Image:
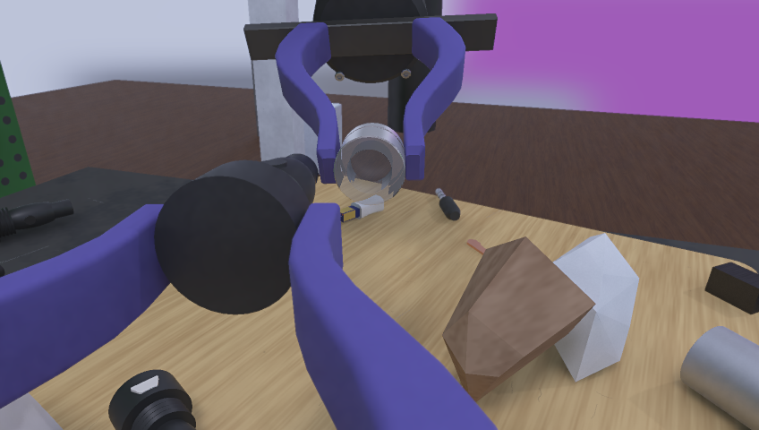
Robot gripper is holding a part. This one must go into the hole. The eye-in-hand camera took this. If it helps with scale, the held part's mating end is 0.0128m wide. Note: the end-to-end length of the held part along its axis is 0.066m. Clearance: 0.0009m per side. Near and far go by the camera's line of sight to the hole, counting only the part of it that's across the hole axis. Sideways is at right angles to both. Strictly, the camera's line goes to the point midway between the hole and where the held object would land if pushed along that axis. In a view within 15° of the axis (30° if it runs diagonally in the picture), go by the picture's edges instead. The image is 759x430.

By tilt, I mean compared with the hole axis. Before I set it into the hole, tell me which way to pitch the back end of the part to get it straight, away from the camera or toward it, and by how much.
Away from the camera by 4°

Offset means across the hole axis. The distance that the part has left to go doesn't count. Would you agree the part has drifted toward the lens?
No

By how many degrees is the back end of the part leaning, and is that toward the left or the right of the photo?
2°, toward the left.

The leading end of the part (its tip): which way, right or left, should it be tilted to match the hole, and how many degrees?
Left, 2°

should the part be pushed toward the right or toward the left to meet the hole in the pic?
toward the right

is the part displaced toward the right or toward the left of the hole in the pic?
toward the left
